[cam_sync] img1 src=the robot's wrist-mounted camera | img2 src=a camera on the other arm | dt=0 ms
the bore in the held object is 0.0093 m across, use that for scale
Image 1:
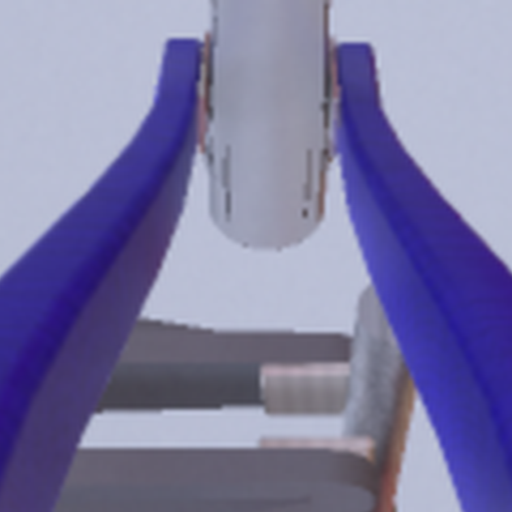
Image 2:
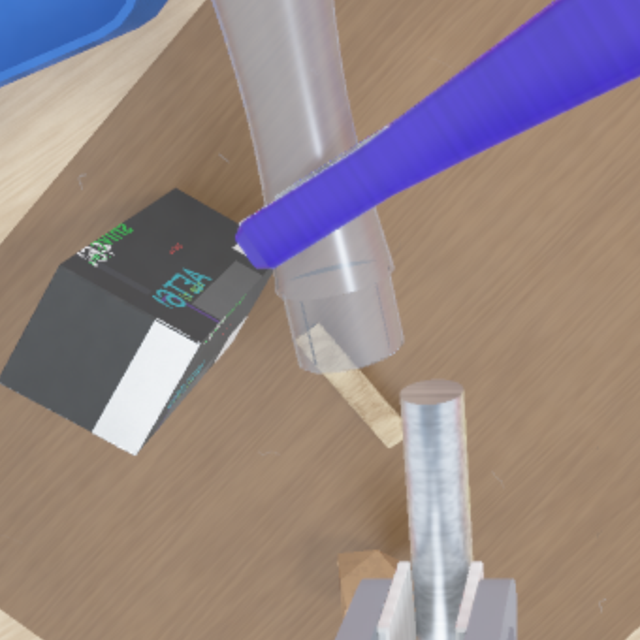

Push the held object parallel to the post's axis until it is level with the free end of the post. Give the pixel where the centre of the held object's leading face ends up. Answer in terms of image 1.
[265, 259]

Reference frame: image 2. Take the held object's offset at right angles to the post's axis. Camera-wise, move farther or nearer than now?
Farther

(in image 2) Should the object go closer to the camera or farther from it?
Farther

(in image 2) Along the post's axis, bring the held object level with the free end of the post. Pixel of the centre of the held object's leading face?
[359, 440]

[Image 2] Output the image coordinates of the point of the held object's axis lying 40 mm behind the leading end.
[281, 32]

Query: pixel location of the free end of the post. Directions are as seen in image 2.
[431, 391]

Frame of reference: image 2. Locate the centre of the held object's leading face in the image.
[352, 352]

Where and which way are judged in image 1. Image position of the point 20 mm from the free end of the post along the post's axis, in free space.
[409, 219]

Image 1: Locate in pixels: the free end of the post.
[394, 309]

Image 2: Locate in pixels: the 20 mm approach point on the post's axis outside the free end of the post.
[423, 254]

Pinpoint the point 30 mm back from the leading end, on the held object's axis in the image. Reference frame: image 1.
[269, 11]

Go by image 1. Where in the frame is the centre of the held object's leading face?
[266, 206]
